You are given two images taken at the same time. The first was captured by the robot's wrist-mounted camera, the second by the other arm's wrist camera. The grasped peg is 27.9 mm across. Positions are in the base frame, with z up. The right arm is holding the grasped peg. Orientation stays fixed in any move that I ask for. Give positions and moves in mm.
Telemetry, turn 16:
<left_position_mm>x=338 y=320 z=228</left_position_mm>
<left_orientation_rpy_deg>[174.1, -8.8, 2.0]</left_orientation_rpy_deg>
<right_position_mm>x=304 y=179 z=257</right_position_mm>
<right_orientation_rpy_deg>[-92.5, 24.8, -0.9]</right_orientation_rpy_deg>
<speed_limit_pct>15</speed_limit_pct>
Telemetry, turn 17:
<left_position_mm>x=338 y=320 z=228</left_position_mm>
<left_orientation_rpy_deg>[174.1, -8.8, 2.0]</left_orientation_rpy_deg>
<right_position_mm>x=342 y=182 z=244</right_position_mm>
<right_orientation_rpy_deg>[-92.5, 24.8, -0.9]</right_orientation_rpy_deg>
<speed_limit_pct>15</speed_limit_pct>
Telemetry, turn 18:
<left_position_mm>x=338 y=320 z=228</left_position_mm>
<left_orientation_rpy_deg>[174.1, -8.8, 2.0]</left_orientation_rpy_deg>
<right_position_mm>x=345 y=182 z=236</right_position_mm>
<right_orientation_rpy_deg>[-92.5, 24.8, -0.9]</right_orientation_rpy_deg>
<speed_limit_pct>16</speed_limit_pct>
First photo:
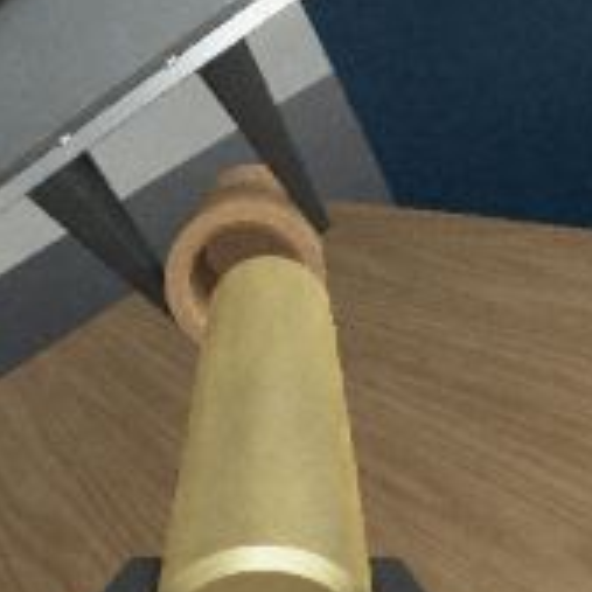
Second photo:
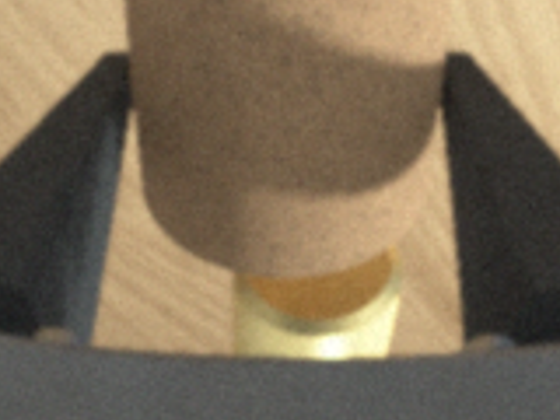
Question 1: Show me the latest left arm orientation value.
[174.1, -8.8, 2.0]

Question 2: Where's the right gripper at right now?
x=345 y=182 z=236

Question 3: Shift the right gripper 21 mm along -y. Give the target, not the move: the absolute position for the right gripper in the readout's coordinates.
x=345 y=161 z=236

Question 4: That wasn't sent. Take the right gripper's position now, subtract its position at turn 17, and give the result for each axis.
x=3 y=0 z=-8
